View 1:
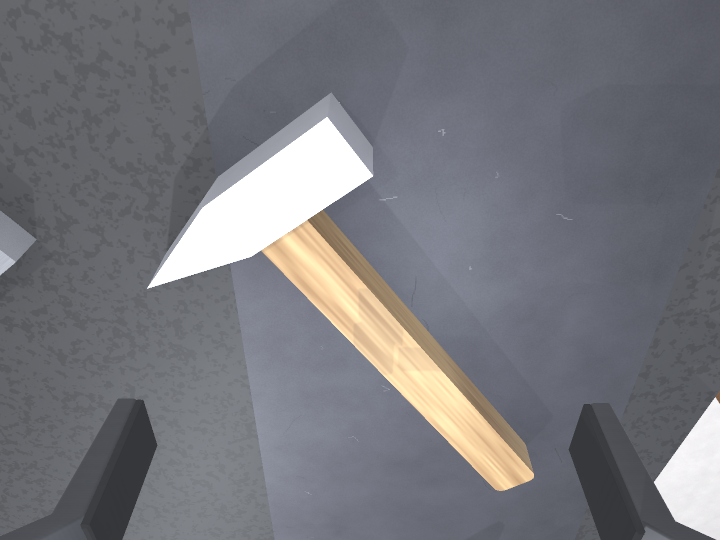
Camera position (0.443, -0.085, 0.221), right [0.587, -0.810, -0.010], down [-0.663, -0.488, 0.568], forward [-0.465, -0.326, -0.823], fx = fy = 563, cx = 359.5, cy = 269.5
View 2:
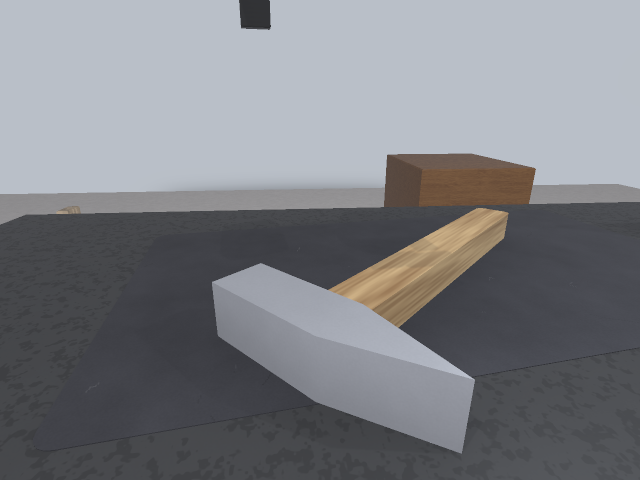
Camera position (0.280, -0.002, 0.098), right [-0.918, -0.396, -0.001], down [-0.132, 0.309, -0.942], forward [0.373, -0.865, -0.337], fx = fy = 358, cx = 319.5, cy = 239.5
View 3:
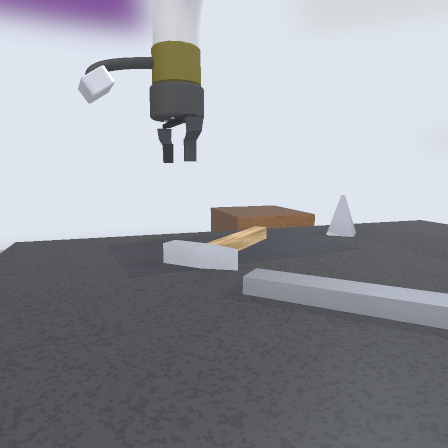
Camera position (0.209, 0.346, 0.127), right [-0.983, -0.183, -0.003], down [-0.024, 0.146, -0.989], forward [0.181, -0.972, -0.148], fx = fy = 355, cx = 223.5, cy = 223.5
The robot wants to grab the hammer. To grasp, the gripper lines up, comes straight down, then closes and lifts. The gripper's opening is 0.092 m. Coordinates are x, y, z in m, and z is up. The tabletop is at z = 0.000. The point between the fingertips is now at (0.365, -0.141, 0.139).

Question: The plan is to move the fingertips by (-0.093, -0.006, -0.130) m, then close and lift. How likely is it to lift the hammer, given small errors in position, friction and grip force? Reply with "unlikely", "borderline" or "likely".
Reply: unlikely

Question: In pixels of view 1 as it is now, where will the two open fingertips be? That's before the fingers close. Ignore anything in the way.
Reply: (167, 318) and (355, 320)

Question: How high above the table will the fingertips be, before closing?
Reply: 0.009 m

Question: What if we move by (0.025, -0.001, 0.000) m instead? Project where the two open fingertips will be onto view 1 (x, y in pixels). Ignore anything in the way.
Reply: (210, 356) and (678, 360)

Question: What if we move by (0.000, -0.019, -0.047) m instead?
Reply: (259, 323) and (570, 326)
